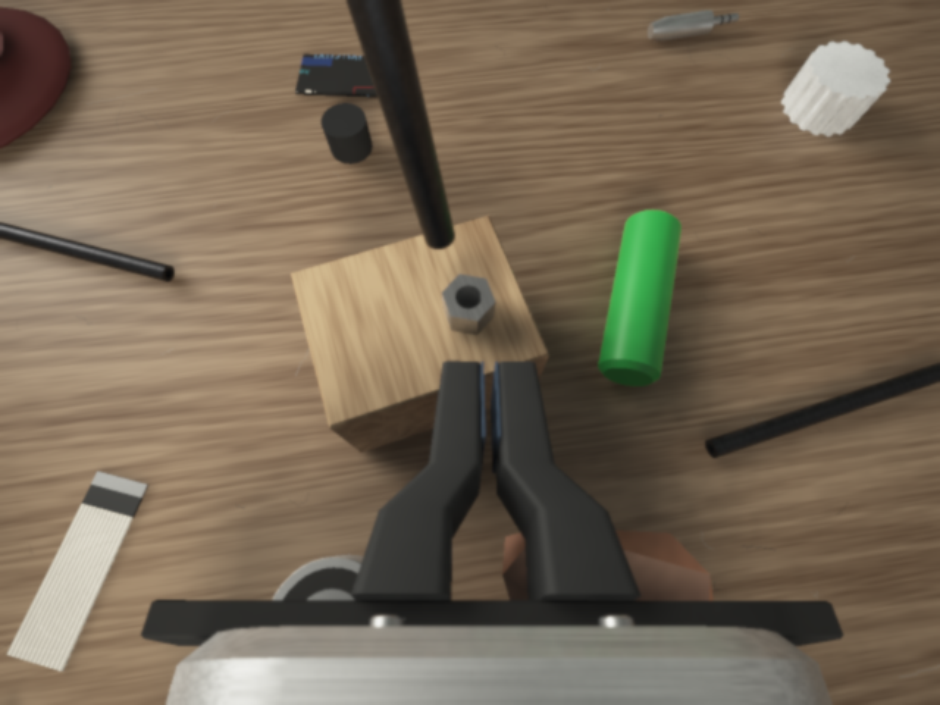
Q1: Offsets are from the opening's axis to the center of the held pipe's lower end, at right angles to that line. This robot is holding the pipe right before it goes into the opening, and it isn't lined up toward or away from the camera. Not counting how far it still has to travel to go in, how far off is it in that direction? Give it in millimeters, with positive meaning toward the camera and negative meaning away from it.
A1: +1 mm
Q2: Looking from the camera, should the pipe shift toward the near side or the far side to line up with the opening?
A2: Far side
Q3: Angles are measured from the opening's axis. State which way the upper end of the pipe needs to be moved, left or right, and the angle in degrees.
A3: Right, 6 degrees
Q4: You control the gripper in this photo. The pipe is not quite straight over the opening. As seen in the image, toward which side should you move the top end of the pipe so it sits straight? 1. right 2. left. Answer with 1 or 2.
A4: 1
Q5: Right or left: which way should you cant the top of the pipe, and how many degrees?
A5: Right, 6 degrees
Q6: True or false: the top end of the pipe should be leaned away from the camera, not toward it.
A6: False
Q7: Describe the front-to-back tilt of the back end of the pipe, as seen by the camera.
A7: Leaning away from the camera
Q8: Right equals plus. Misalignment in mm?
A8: -6 mm
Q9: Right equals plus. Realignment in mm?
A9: 6 mm
